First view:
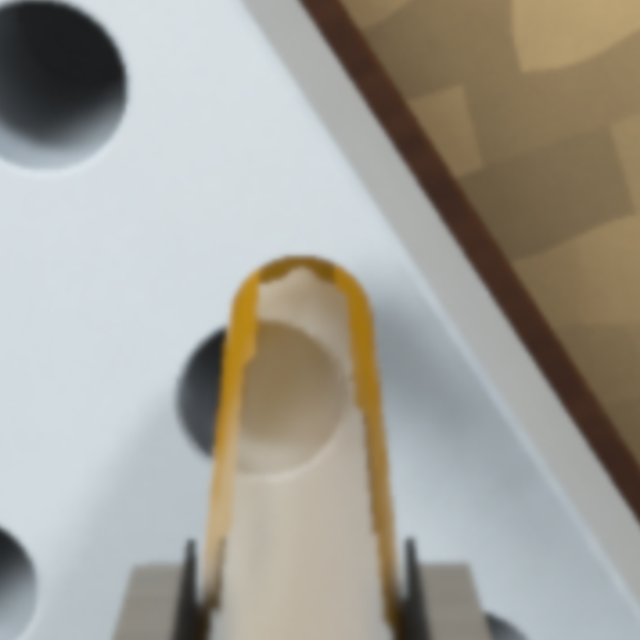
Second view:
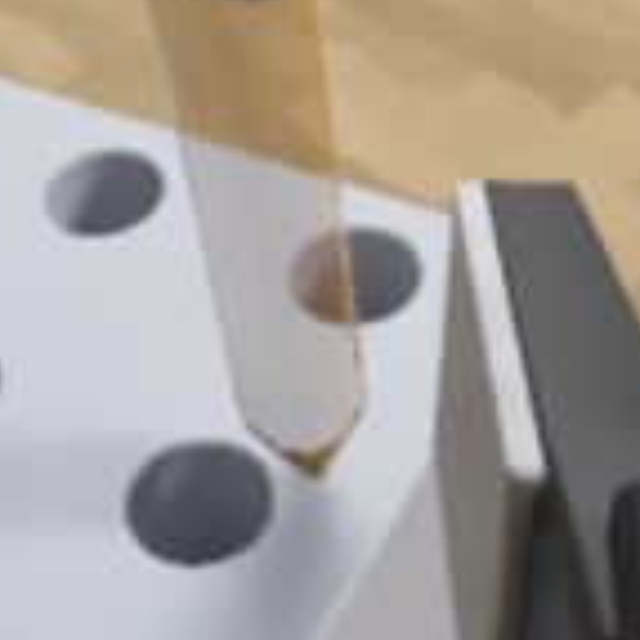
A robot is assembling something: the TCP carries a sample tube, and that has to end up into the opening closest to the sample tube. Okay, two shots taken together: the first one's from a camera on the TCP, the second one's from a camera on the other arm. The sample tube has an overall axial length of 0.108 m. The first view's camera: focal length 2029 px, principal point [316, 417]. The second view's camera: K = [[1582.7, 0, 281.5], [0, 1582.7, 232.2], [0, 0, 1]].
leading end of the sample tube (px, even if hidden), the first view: [300, 284]
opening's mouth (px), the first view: [261, 401]
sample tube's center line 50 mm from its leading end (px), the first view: [301, 478]
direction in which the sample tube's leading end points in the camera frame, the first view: [-0.01, -0.36, 0.93]
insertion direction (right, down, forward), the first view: [-0.01, -0.33, 0.94]
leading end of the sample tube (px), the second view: [314, 466]
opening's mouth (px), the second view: [198, 500]
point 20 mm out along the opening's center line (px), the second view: [174, 388]
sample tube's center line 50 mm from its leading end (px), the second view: [256, 143]
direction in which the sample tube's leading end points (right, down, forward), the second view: [0.12, 0.70, 0.71]
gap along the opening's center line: 1.8 mm
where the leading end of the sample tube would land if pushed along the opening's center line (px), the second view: [315, 476]
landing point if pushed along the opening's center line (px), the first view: [300, 279]
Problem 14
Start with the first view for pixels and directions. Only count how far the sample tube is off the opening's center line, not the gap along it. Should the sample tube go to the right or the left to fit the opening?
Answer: It should go to the left.
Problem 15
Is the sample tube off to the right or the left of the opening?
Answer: It's off to the right.
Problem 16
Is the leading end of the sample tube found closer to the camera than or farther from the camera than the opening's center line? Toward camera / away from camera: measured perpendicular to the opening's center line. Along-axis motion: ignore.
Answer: closer
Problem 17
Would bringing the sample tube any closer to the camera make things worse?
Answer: Yes
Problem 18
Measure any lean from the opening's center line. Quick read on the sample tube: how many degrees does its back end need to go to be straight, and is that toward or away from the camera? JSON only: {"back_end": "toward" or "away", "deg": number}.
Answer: {"back_end": "toward", "deg": 2}
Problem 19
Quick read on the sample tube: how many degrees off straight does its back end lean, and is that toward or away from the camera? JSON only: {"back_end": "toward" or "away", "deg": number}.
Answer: {"back_end": "away", "deg": 2}
